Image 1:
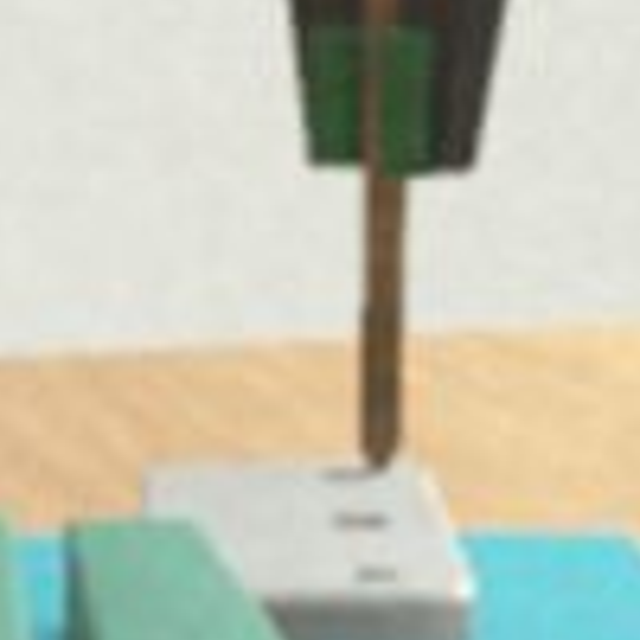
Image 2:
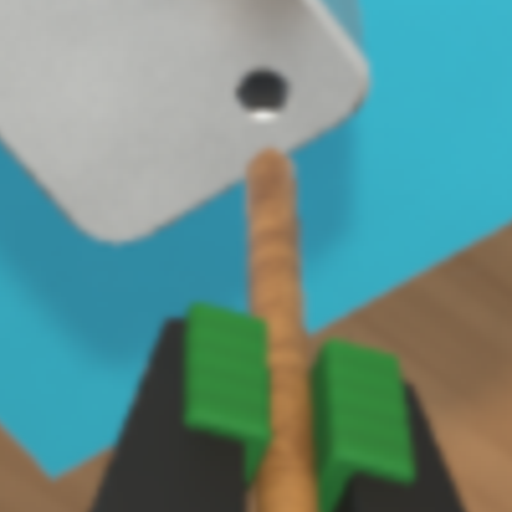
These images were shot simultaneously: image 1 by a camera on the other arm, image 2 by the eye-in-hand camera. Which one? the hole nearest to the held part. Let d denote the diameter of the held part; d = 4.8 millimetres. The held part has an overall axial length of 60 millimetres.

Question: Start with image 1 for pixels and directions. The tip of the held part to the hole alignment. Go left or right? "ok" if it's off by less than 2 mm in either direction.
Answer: ok
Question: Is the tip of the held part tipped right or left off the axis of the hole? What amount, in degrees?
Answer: 0°
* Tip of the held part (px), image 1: (378, 471)
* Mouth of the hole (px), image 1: (373, 574)
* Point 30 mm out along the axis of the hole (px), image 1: (379, 297)
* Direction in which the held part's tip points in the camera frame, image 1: [0.03, 0.95, 0.31]
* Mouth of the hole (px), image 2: (262, 93)
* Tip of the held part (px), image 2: (269, 155)
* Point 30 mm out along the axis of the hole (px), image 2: (271, 272)
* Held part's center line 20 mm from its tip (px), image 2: (275, 281)
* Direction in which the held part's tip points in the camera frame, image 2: [-0.04, -0.41, 0.91]
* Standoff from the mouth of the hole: 11.5 mm
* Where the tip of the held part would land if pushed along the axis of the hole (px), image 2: (266, 93)
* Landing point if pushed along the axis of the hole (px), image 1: (375, 574)
